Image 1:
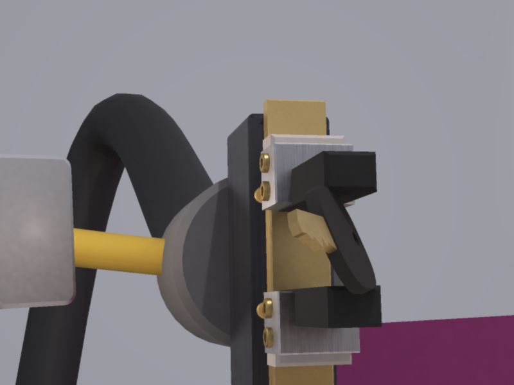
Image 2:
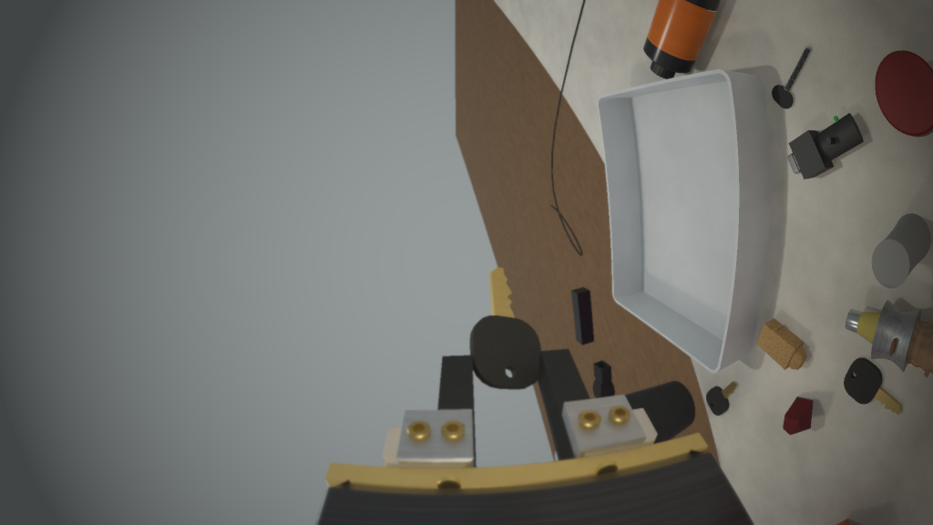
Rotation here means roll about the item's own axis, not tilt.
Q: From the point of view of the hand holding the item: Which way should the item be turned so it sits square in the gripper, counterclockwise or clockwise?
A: Counterclockwise
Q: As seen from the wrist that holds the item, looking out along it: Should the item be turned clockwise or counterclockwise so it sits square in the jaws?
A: Counterclockwise
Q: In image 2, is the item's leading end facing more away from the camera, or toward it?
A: Away
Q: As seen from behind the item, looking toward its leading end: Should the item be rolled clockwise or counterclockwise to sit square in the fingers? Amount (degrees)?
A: 22° counterclockwise
